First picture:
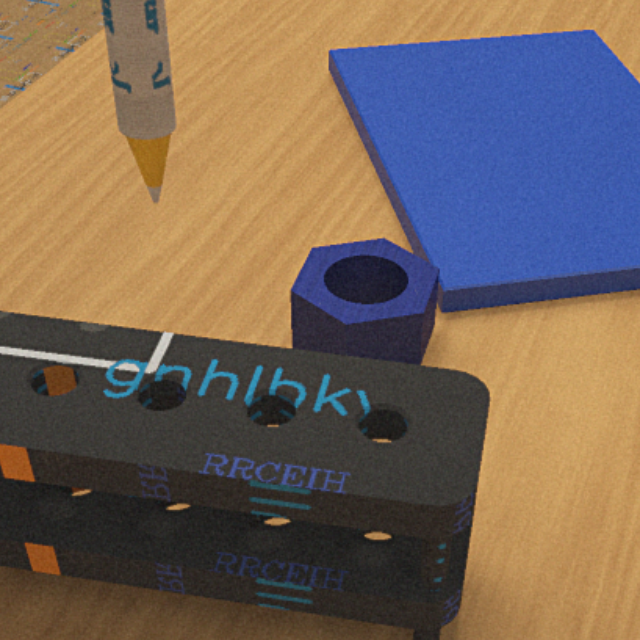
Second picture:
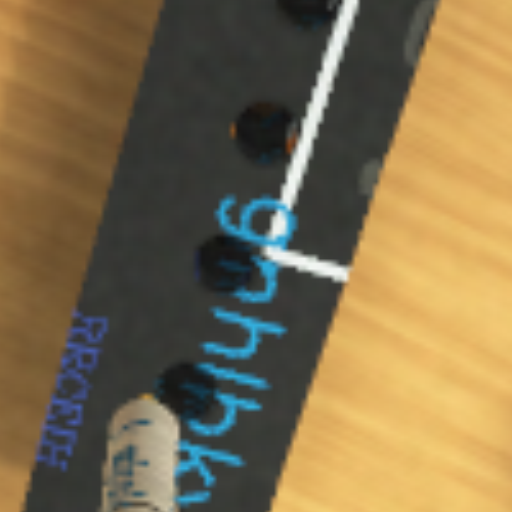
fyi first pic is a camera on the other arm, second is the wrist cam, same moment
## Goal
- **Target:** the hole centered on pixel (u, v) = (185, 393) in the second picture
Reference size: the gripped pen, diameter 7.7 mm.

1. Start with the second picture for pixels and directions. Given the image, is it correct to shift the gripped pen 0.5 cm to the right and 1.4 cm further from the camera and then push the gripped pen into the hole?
Not yet. Swing the gripped pen's back end 2.1° to the left, pivoting on its leading end. Then make that move, and guide it straight in.
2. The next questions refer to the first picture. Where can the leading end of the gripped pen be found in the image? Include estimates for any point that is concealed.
(156, 202)
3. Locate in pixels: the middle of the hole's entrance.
(271, 407)
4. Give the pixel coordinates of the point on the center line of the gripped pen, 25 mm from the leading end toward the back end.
(134, 16)
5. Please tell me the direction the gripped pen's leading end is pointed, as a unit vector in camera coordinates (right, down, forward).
[-0.03, 0.70, 0.71]
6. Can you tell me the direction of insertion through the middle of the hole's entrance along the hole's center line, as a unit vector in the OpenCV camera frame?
[-0.02, 0.67, 0.74]
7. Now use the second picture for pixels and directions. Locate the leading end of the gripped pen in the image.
(147, 396)
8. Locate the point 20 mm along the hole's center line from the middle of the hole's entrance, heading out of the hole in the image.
(178, 447)
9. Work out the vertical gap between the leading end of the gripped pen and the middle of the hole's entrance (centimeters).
4.1 cm
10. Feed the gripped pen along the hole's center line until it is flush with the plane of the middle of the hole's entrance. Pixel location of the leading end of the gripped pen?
(166, 293)
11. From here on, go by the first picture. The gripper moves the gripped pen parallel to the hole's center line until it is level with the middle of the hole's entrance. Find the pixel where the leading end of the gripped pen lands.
(184, 421)
